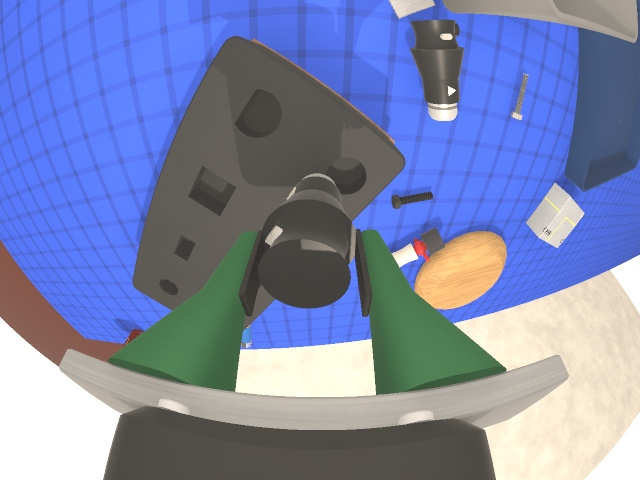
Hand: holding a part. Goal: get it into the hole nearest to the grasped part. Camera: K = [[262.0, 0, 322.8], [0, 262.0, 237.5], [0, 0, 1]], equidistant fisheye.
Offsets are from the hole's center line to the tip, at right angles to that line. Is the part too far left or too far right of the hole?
left

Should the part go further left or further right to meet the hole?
right

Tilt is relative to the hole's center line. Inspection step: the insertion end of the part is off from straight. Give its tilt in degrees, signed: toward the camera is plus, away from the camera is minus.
-1.7°

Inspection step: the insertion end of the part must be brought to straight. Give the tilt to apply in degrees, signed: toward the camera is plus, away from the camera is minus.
1.7°

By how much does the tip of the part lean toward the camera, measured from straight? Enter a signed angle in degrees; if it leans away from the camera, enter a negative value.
-1.7°

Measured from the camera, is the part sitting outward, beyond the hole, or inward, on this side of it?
Outward
